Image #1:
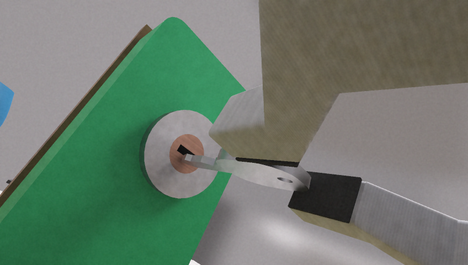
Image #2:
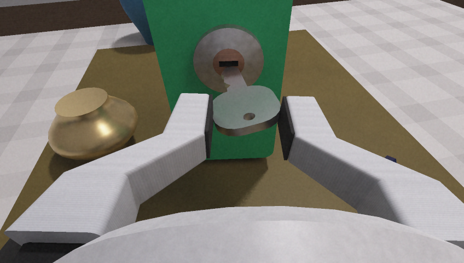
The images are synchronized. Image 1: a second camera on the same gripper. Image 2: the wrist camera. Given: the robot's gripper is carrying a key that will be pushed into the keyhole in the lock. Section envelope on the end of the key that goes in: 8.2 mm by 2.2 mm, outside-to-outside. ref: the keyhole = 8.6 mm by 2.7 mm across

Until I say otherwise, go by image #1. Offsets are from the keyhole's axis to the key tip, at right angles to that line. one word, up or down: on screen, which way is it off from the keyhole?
down
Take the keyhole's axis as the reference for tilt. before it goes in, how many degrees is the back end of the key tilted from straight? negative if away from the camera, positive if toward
-10°
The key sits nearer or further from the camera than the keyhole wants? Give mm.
Nearer, 1.3 mm.
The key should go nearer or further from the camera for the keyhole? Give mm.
Further, 1.3 mm.
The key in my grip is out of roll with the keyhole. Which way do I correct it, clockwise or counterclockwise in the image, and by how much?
Clockwise, by 8°.
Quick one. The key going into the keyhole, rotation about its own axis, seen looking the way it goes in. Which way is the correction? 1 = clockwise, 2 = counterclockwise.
1
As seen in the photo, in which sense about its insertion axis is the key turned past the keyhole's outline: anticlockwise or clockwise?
anticlockwise
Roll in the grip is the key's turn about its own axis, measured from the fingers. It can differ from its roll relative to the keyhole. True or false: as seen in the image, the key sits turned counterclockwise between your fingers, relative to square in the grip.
True
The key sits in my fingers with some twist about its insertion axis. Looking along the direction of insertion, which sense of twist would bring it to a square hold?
Clockwise
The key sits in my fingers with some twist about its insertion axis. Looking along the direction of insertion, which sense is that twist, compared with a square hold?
Counterclockwise
